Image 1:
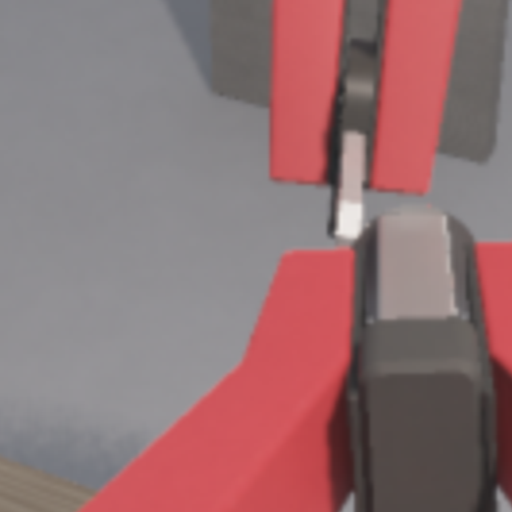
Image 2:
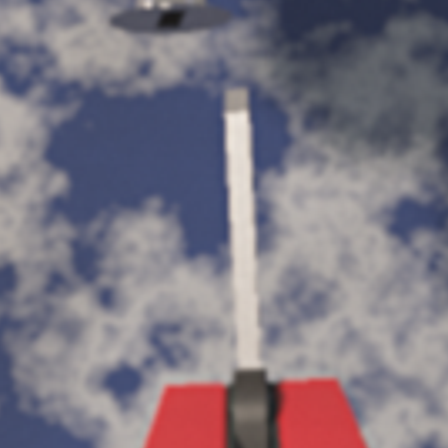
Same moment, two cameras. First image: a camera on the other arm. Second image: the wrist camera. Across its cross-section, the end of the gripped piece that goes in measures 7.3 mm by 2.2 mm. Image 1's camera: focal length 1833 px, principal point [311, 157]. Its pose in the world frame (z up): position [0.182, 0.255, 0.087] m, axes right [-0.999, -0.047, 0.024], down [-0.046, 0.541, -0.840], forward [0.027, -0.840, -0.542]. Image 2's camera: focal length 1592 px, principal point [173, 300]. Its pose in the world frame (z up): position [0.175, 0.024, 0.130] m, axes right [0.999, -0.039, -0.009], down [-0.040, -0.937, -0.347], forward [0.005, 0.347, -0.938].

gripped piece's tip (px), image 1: [346, 246]
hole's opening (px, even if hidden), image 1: [414, 270]
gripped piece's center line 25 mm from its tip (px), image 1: [350, 174]
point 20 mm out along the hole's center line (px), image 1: [411, 207]
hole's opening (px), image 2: [170, 19]
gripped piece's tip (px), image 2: [236, 91]
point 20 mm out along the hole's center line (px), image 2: [178, 206]
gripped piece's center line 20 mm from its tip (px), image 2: [246, 278]
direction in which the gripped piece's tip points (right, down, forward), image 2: [-0.05, -1.00, 0.07]
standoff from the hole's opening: 7.9 mm
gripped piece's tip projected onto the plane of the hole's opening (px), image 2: [233, 18]
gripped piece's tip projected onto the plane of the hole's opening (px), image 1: [345, 272]
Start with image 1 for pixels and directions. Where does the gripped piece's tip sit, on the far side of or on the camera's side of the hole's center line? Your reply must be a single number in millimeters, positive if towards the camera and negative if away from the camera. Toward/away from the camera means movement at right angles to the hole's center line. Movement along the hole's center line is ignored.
-0.3
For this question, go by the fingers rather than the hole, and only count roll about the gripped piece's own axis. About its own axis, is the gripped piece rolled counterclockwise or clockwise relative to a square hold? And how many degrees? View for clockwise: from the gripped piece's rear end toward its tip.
2° counterclockwise
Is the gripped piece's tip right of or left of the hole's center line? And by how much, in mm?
6.8 mm left
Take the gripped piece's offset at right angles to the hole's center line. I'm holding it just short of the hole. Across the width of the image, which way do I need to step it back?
To the right.
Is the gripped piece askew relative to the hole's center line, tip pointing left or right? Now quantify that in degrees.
0°
